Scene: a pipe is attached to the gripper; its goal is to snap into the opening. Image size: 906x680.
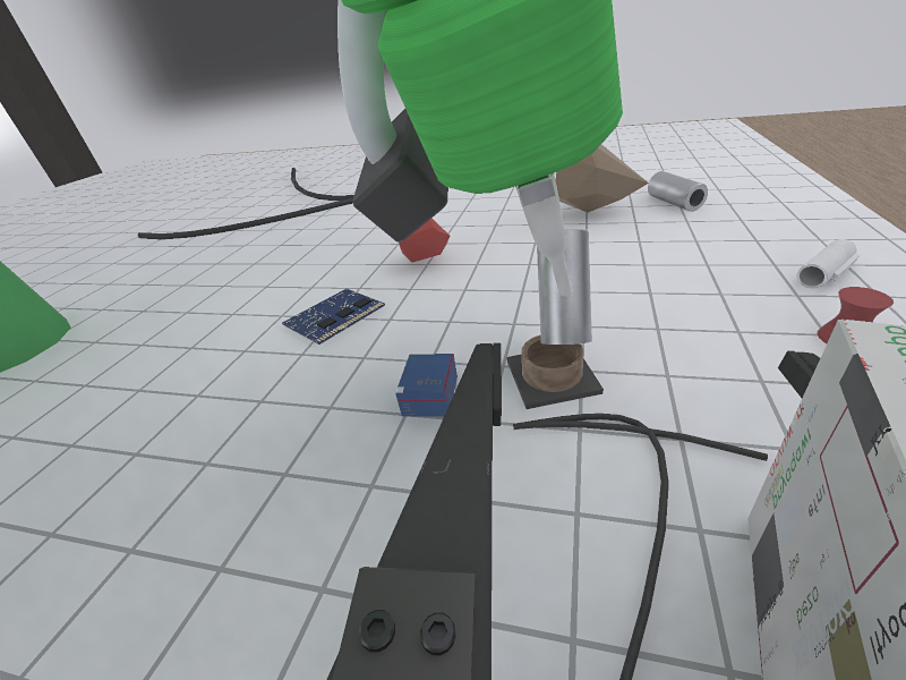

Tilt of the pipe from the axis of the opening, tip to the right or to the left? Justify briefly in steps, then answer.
Tip at (566, 341)
20 mm back along its center line: (564, 297)
If it were straight, that would be at (567, 303)
The difference has a component of 2.4 px to the left
At about 2.33 px/mm, that's 2.4 / 2.33 = 1.0 mm
Its back end leans asin(1.0 / 20) = 3° that way, so its tip points to the right
So: right
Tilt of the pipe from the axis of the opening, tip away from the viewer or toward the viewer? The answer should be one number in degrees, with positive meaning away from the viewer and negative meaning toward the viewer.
-30
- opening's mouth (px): (552, 350)
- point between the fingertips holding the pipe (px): (558, 262)
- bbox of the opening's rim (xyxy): [526, 335, 577, 366]
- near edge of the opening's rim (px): (551, 366)
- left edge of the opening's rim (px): (526, 349)
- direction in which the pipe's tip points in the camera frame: [0.06, 0.99, 0.09]
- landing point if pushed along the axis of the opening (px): (565, 352)
